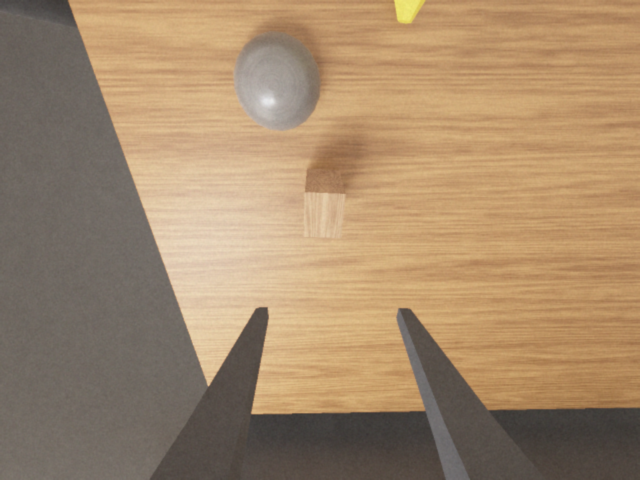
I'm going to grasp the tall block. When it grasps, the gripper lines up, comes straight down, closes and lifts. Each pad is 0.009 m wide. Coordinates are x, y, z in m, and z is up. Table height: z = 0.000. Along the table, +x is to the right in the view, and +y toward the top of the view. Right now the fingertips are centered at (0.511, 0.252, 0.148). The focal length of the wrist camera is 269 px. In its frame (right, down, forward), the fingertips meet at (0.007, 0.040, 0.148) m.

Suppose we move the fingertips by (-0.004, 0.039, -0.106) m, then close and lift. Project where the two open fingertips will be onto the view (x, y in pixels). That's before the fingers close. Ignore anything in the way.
(278, 181) and (365, 183)

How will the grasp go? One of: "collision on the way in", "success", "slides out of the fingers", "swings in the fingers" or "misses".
success

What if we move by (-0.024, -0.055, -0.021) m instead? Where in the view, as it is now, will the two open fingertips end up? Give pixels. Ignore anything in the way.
(247, 347) and (345, 347)

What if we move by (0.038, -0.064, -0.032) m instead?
(331, 341) and (423, 341)

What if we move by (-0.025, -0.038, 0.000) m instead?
(234, 357) and (348, 357)

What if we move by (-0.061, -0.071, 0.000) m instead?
(188, 388) and (293, 388)

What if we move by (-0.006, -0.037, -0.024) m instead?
(270, 325) and (372, 325)

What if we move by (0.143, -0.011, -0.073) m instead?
(460, 253) and (546, 254)

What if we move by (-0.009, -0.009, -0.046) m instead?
(266, 272) and (365, 273)
